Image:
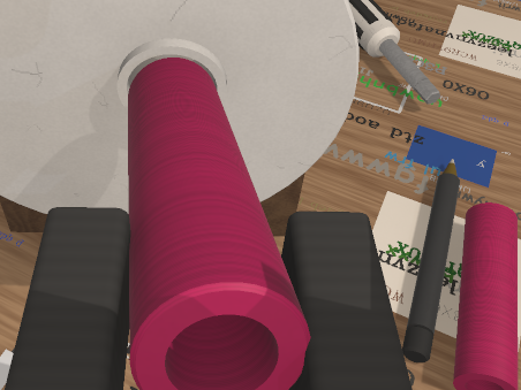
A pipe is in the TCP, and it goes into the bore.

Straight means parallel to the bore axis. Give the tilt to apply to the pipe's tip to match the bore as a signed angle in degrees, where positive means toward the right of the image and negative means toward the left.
+5°
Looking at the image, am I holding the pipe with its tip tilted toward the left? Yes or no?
Yes
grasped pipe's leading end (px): (172, 100)
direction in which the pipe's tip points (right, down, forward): [-0.11, -0.43, 0.90]
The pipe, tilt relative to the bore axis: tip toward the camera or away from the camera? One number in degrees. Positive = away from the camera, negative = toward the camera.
21
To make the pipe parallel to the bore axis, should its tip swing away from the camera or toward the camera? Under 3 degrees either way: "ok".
toward
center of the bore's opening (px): (172, 90)
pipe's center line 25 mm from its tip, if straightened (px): (167, 192)
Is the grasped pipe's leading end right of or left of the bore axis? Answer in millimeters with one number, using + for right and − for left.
0.2
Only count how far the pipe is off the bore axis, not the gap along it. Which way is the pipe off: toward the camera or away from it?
Toward the camera, 4.0 mm.
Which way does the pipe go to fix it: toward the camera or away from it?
Away from the camera, 4.0 mm.
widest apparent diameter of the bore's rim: 90 px
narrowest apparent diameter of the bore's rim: 68 px
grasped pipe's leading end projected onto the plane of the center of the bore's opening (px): (173, 76)
